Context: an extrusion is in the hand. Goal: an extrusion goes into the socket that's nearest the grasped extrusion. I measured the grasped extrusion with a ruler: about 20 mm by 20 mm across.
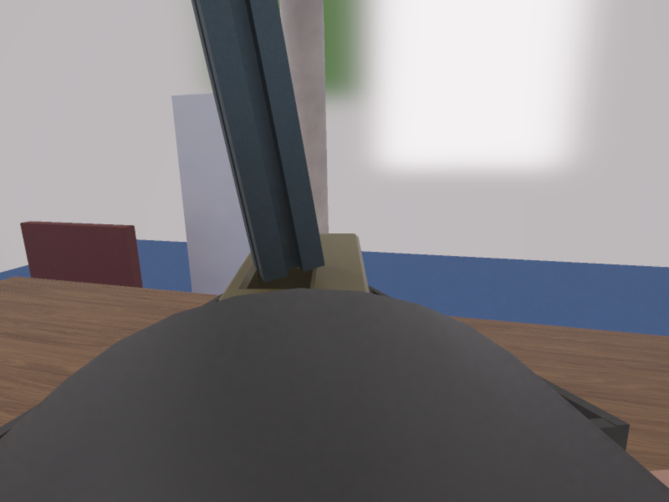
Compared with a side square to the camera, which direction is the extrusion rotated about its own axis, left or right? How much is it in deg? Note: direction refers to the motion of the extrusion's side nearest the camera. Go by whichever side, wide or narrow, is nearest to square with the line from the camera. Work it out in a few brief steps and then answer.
Across its tip, its midline runs from (259, 273) to (315, 257)
Square to the camera, that would run from (258, 271) to (316, 259)
So it's rolled about 11° right
Answer: right, 11°
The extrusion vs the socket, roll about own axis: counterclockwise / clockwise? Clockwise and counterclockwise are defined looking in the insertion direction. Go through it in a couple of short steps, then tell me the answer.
Across its tip, its midline runs from (259, 273) to (315, 257)
Matched to the socket, that would run from (259, 269) to (316, 260)
So it's rolled about 21° counterclockwise
Answer: counterclockwise
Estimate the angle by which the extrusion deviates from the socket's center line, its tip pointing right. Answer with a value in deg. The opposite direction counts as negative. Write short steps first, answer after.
Tip at (287, 265)
50 mm back along its center line: (255, 111)
If it were straight, that would be at (280, 108)
The difference has a component of 25.1 px left
At about 3.37 px/mm, that's 25.1 / 3.37 = 7.4 mm
Its rear end leans asin(7.4 / 50) = 9° that way, so its tip points right
Answer: +9
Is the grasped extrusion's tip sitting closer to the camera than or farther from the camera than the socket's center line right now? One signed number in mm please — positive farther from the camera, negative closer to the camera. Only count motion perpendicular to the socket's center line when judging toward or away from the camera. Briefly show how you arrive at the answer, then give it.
Tip at (287, 265), socket at (281, 274)
Gap along the axis ≈ 3.6 mm
Pushed straight in, it lands at (288, 275)
Its miss has a component of 0.8 px closer to the camera
Scale that way ≈ 1.08 px/mm
Offset = 0.8 / 1.08 = 0.7 mm
Answer: -0.7
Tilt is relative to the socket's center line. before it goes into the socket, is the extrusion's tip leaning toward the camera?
yes
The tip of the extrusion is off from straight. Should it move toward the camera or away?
away
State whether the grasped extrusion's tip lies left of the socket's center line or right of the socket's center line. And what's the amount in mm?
right, 2.4 mm
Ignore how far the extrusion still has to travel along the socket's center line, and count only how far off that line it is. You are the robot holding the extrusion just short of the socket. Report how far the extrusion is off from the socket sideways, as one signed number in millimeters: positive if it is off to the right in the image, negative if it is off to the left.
+2.4 mm
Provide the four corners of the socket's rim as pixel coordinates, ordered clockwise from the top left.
(256, 264), (313, 264), (309, 286), (244, 287)
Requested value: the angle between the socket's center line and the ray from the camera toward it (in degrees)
68°
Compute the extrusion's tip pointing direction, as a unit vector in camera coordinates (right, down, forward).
[0.16, 0.94, 0.30]
